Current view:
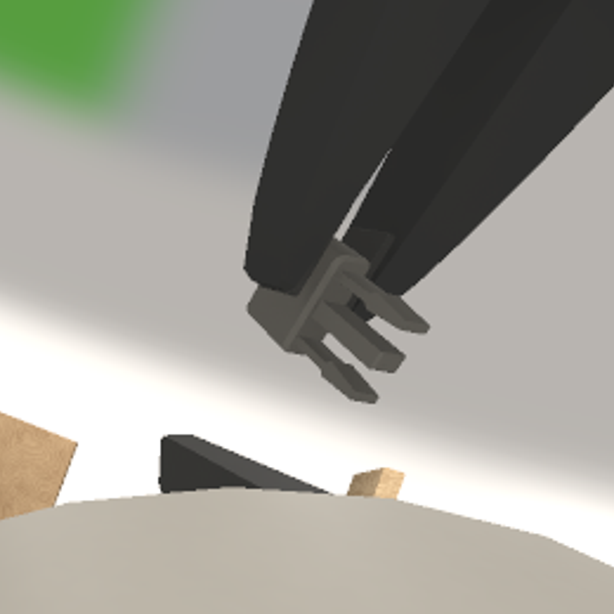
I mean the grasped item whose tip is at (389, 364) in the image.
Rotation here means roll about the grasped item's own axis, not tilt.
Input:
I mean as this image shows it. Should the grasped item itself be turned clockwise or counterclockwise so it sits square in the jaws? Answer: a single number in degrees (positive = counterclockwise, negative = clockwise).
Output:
-17
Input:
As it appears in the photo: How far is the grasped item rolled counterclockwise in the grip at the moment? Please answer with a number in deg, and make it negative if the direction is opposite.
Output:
17
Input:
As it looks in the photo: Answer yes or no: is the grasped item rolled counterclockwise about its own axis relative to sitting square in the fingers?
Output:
Yes
